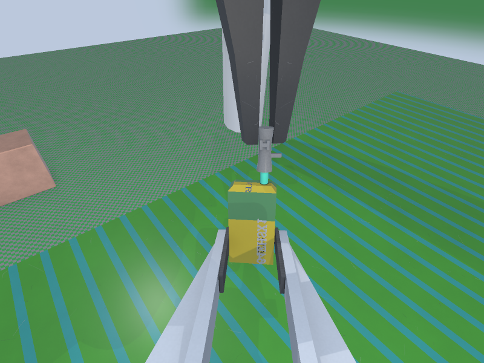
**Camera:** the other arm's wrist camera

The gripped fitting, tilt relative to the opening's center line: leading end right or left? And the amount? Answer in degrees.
0°
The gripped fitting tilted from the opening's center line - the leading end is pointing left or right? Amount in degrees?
0°
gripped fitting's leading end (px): (264, 182)
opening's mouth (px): (264, 183)
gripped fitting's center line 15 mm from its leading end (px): (264, 152)
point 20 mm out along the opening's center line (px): (265, 142)
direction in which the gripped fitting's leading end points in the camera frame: [0.00, 0.93, 0.36]
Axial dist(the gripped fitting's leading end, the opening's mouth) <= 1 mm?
yes
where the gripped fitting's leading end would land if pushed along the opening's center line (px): (264, 183)
